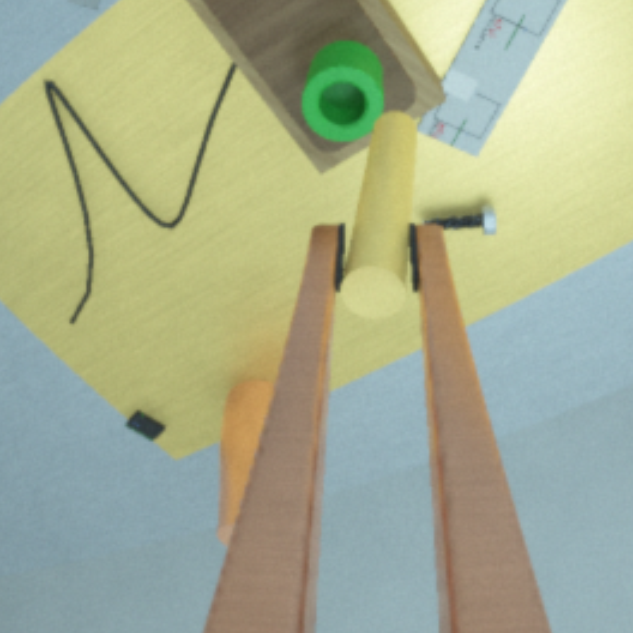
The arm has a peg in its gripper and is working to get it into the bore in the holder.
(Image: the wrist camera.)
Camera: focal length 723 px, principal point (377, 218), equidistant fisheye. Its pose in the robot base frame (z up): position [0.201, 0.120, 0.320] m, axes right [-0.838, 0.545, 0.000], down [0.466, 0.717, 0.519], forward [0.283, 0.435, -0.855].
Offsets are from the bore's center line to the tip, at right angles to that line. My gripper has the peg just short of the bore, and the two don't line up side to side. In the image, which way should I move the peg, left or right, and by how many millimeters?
Left, 18.6 mm

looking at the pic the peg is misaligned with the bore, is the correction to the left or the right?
to the left

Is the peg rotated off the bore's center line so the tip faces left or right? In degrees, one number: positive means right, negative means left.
5

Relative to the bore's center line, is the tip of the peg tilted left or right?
right

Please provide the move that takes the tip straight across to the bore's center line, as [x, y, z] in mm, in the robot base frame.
[20.7, -2.9, 0.0]

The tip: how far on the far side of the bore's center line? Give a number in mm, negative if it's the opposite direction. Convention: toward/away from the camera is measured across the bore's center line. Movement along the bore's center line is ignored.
-9.6

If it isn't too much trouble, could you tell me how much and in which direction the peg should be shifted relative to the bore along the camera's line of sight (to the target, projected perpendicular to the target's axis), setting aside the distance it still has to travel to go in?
9.6 mm away from the camera

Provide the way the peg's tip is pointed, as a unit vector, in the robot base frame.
[-0.07, 0.04, -1.00]

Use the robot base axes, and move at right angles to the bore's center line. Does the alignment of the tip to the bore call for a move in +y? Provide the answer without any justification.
no

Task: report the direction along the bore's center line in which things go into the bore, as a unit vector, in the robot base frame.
[0.00, 0.00, -1.00]
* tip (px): (395, 131)
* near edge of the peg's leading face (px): (396, 111)
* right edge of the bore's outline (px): (365, 106)
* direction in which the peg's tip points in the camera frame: [0.08, -0.52, 0.85]
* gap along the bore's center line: 43.9 mm
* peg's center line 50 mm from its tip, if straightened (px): (399, 212)
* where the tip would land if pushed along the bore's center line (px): (392, 83)
